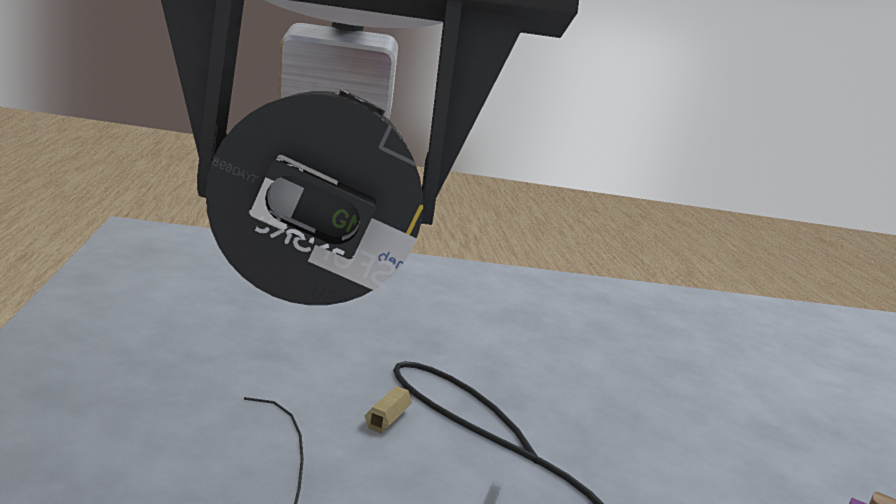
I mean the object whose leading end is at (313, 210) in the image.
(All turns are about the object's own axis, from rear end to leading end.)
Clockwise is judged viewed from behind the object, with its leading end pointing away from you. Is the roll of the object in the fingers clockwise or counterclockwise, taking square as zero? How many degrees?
Counterclockwise, 19°

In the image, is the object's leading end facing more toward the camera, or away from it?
Toward
